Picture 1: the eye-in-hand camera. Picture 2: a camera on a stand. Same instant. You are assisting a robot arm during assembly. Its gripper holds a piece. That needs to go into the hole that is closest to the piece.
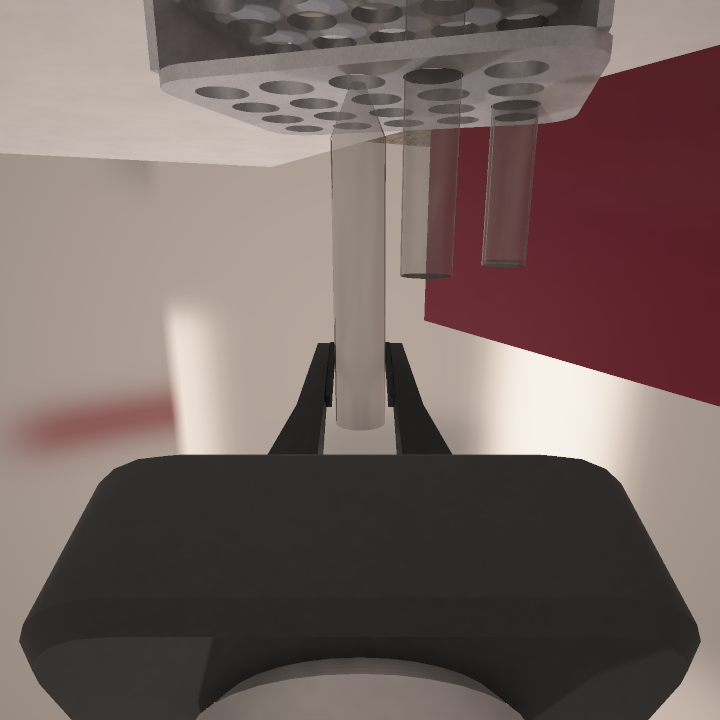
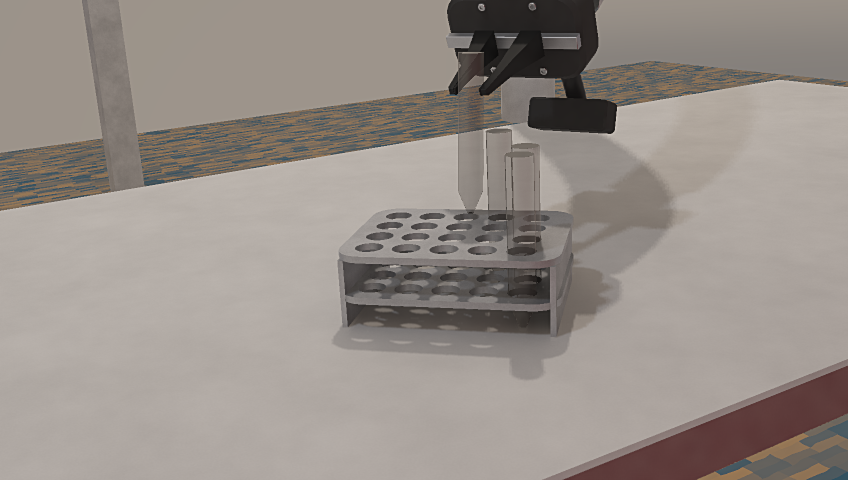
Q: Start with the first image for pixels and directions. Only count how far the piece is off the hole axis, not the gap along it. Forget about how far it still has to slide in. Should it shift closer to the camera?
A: No
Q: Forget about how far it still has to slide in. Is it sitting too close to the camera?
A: Yes
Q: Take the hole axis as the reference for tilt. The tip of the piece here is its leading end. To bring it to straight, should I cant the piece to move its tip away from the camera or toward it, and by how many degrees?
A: Tip toward the camera, 4°
